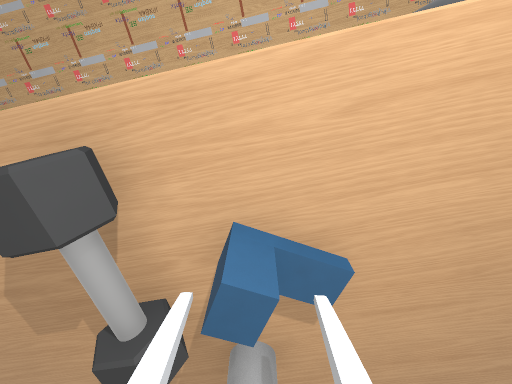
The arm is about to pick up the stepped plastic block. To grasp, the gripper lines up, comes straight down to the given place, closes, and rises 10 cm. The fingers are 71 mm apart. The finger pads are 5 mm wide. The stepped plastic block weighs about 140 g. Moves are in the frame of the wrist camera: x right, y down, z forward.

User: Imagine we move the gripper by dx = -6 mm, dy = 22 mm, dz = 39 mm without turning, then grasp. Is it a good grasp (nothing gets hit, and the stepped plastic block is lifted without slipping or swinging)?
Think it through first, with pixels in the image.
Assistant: Open fingertips: (199, 301) and (293, 303)
Their height above the table: 37 mm
Way in: clear.
The fingers overlap it by 30 mm from their tips.
They meet a corner or a slope.
That's too steep for friction to hold.
Answer: No.

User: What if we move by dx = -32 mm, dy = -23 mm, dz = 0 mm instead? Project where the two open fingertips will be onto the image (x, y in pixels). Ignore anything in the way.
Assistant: (138, 256) and (259, 259)

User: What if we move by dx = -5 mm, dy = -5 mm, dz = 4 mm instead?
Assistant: (186, 284) and (304, 286)
